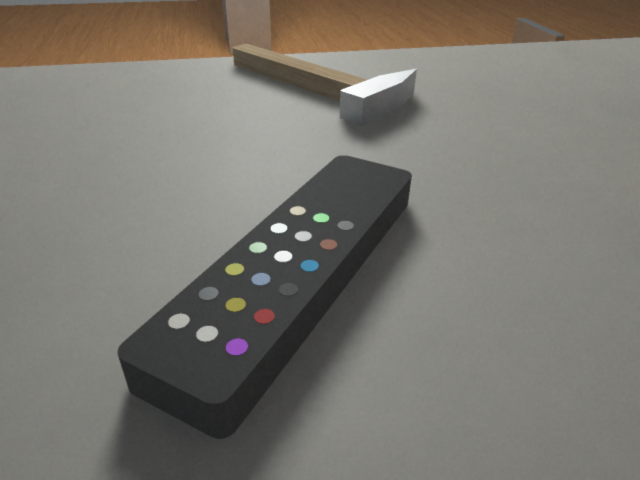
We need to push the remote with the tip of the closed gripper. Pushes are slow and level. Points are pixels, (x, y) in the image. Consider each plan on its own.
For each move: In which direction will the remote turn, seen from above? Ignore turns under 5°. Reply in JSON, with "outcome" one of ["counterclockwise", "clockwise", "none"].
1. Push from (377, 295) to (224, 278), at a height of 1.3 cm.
{"outcome": "clockwise"}
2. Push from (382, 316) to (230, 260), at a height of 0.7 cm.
{"outcome": "clockwise"}
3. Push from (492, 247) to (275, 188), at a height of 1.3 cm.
{"outcome": "counterclockwise"}
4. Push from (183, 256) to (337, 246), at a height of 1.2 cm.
{"outcome": "none"}
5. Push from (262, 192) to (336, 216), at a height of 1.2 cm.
{"outcome": "clockwise"}
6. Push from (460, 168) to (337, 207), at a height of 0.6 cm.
{"outcome": "counterclockwise"}
